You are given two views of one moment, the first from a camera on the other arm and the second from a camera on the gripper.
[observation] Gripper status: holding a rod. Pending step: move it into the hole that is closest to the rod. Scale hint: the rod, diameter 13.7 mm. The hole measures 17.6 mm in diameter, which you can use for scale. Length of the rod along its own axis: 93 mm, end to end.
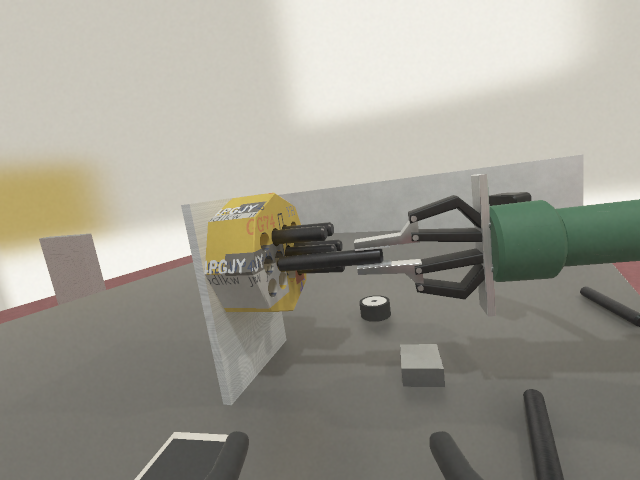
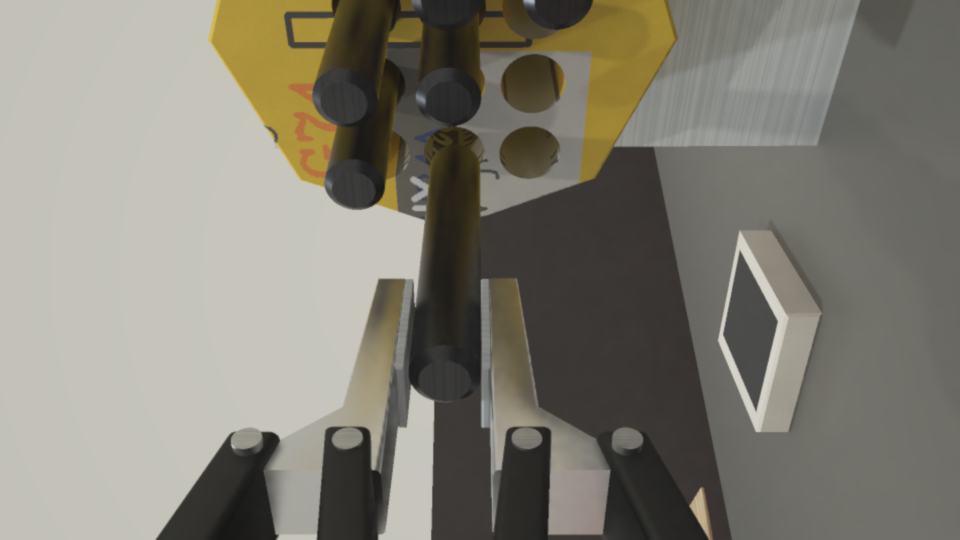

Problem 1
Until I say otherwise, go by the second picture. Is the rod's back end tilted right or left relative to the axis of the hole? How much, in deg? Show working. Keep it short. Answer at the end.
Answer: Tip at x=455, y=164
50 mm back along its center line: x=450, y=259
If it were straight, that would be at x=453, y=280
The difference has a component of 3.3 px left
At about 4.37 px/mm, that's 3.3 / 4.37 = 0.8 mm
Its back end leans asin(0.8 / 50) = 1° that way, so its tip points right
=> left, 1 deg

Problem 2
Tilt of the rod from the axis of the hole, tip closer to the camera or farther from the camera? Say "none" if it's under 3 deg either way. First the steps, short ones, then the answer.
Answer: Tip at x=455, y=164
50 mm back along its center line: x=450, y=259
If it were straight, that would be at x=453, y=280
The difference has a component of 20.4 px closer to the camera
At about 3.38 px/mm, that's 20.4 / 3.38 = 6.0 mm
Its back end leans asin(6.0 / 50) = 7° that way, so its tip points farther from the camera
=> farther

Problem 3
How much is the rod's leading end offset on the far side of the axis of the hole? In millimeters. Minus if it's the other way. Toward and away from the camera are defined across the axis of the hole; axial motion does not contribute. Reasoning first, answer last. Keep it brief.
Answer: The second picture: tip at x=455, y=164, hole at x=454, y=153
The first picture: tip at x=278, y=264, hole at x=268, y=265
Let g be the gap along the axis, d the offset away from the second picture's camera, and s the offset to the right in the second picture
s ≈ 0.4 mm
In the second picture it looks 3.0 mm out along the axis: 0.52 g + 0.85 d = 3.0
In the first picture it looks 8.9 mm out along the axis: 0.87 g - 0.48 d + 0.11 s = 8.9
Solving: g = 9.1 mm, d = -2.0 mm
=> -2.0

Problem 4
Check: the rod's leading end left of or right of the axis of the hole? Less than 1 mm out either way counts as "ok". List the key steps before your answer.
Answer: Tip at x=455, y=164, hole at x=454, y=153
Gap along the axis ≈ 9.1 mm
Pushed straight in, it lands at x=455, y=147
Its miss has a component of 1.4 px right
Scale that way ≈ 3.49 px/mm
Offset = 1.4 / 3.49 = 0.4 mm
=> ok

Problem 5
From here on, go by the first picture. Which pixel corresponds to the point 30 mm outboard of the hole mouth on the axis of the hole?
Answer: x=299, y=263

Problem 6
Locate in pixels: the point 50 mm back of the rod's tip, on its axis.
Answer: x=332, y=259

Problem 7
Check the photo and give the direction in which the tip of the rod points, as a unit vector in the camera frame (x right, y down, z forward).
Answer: [-0.97, 0.11, 0.23]

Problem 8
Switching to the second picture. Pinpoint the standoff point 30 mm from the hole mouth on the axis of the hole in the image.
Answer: x=453, y=214

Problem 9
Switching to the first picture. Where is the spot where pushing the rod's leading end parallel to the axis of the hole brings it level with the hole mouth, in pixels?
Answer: x=270, y=265
